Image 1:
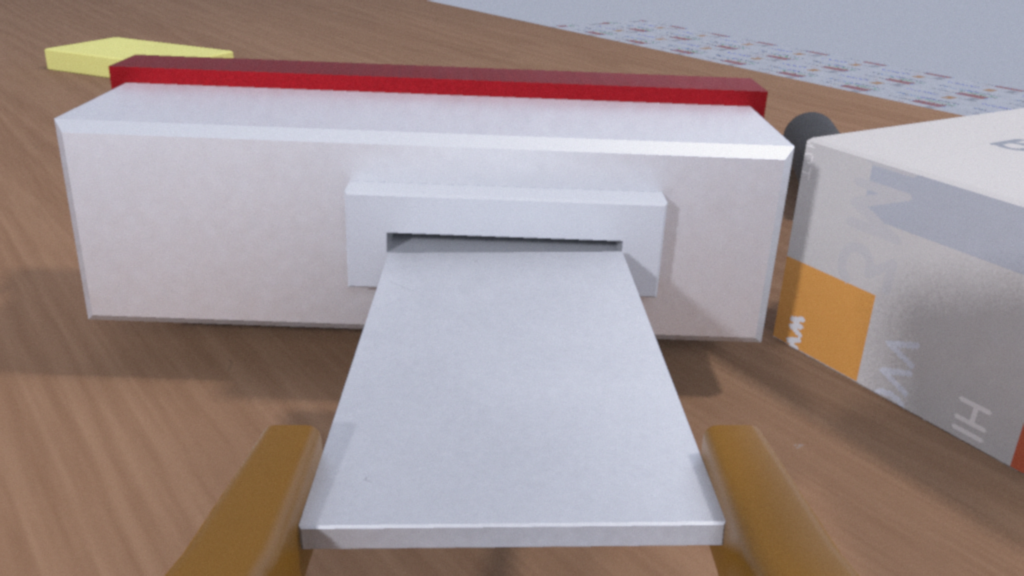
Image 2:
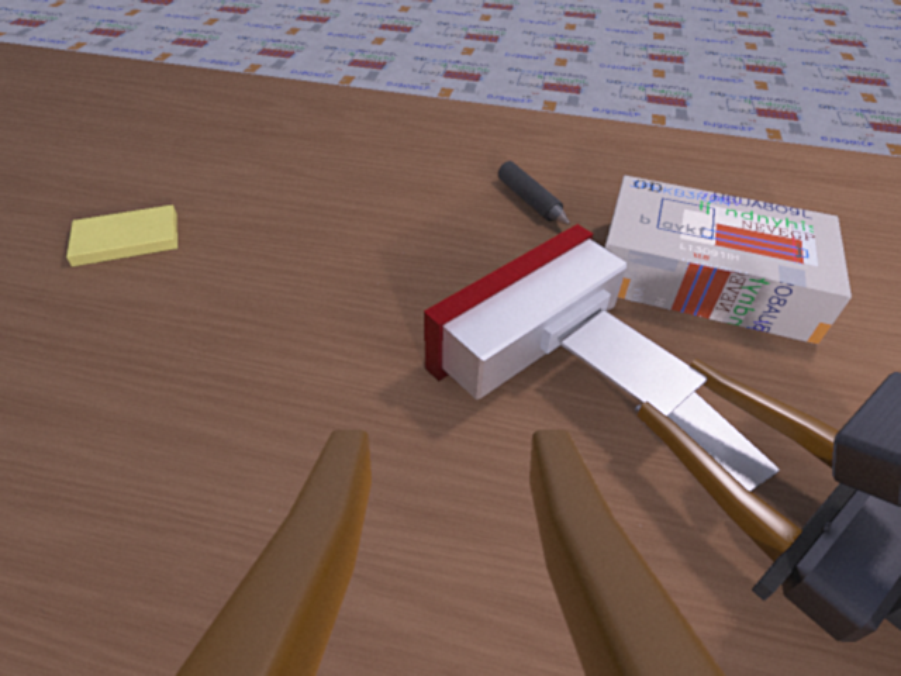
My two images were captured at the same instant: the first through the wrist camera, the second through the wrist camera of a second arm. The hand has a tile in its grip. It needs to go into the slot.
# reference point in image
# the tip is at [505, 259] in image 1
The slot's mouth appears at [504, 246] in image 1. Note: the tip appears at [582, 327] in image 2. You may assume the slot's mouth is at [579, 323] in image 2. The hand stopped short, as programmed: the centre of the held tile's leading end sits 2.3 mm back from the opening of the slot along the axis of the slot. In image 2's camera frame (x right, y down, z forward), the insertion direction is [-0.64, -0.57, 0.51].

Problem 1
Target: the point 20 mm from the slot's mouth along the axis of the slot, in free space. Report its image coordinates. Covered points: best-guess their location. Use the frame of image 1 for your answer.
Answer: [503, 301]

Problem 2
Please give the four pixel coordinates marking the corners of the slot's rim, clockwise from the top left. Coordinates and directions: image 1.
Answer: [386, 232], [623, 240], [621, 260], [386, 252]

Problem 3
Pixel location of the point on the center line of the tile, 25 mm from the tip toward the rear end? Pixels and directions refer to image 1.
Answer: [507, 329]

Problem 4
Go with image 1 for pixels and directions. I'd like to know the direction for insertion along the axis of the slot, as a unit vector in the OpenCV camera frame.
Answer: [0.00, -0.41, 0.91]

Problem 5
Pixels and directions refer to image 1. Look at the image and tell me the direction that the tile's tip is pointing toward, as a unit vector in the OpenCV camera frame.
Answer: [-0.02, -0.38, 0.93]

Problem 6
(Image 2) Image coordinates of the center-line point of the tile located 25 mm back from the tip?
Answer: [619, 352]

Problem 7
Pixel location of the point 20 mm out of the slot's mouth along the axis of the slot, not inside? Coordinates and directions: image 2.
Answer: [608, 344]

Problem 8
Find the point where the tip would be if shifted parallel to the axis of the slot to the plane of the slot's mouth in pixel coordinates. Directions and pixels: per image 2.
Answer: [579, 325]

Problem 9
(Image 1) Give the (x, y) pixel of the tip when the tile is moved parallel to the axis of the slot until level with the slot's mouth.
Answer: [505, 253]

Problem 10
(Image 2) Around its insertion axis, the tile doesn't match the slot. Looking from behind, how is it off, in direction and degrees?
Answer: Counter-clockwise by 2°

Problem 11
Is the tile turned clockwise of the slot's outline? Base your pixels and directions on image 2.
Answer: No.

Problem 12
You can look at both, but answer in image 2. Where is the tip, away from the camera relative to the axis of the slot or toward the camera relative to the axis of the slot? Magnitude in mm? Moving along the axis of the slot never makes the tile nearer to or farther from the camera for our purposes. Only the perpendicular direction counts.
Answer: 1 mm away

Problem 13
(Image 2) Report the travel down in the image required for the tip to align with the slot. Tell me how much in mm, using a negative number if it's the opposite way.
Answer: -1

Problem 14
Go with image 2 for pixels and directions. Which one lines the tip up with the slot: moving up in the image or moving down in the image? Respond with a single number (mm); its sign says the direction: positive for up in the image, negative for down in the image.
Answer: +1

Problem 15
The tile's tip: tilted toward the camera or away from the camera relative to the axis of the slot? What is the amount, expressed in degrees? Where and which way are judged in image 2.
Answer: 1° away

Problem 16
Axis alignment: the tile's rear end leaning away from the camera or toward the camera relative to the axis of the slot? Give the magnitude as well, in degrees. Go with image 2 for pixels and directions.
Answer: 1° toward

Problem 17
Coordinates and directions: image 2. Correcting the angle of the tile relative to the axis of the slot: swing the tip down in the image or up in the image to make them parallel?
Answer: Up

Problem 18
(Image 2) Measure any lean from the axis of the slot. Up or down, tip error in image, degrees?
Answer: Down 2°
